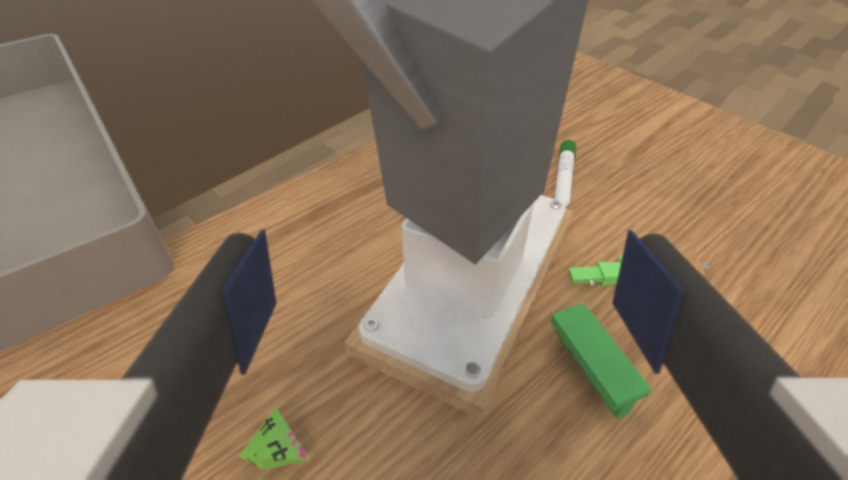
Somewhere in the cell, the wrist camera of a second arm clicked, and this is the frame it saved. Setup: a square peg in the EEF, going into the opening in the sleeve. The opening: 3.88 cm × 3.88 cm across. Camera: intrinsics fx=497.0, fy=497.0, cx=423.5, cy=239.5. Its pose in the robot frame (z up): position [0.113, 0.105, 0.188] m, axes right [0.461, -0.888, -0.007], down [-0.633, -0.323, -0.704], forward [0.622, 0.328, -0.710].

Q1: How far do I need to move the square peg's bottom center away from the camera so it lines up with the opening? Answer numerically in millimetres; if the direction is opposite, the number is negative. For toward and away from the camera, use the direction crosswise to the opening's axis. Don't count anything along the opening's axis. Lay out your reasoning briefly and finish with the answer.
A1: Bottom at (465, 198), opening at (469, 211)
Gap along the axis ≈ 24.6 mm
Pushed straight in, it lands at (462, 247)
Its miss has a component of 36.5 px nearer to the camera
Scale that way ≈ 1.77 px/mm
Offset = 36.5 / 1.77 = 20.6 mm
Answer: 20.6

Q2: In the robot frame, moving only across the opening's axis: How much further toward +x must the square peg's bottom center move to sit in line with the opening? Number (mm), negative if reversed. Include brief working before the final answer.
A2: Move to the right ≈ 2.0 mm, along [0.36, -0.93, 0.00]
Move further from the camera ≈ 20.6 mm, along [0.93, 0.36, 0.00]
x: 2.0 × 0.36 + 20.6 × 0.93 = 19.9 mm
Answer: 19.9

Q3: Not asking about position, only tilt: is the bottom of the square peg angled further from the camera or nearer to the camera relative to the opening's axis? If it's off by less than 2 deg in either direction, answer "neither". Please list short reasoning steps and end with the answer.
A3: Bottom at (465, 198)
50 mm back along its center line: (469, 74)
If it were straight, that would be at (475, 57)
The difference has a component of 15.1 px nearer to the camera
At about 1.75 px/mm, that's 15.1 / 1.75 = 8.6 mm
Its upper end leans asin(8.6 / 50) = 10° that way, so its bottom points further from the camera
Answer: further

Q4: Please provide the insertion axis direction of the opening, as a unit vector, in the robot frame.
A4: [0.00, 0.00, -1.00]

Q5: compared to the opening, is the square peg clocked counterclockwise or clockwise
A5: clockwise

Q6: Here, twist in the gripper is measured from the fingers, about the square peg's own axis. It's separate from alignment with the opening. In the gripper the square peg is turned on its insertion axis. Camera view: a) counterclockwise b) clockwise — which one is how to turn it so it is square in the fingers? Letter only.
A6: a

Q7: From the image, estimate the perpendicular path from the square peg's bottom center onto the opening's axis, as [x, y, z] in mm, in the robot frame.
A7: [19.9, 5.5, 0.0]

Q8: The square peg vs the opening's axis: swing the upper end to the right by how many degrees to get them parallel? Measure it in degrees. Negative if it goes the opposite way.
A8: 1
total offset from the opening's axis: 20.7 mm
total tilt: 10 deg
